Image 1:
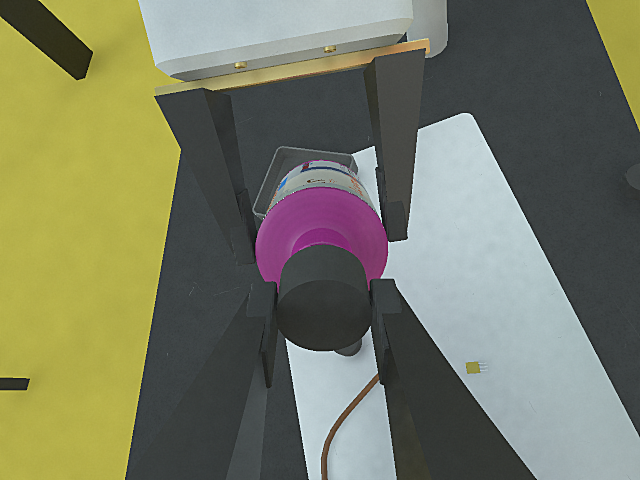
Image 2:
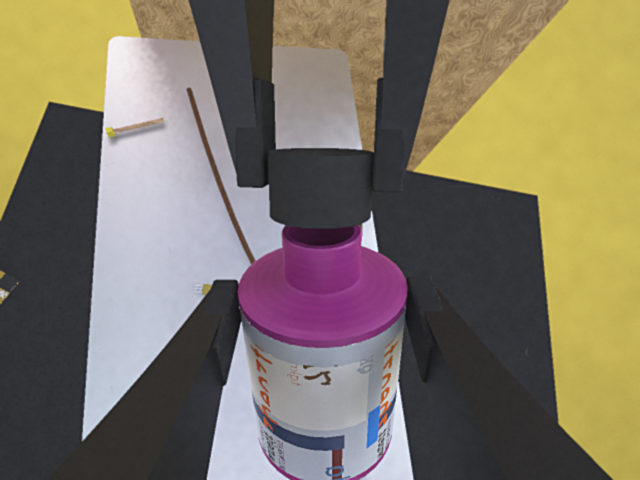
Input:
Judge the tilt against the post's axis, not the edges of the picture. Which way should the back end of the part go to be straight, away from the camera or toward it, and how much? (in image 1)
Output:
Toward the camera, 11 degrees.
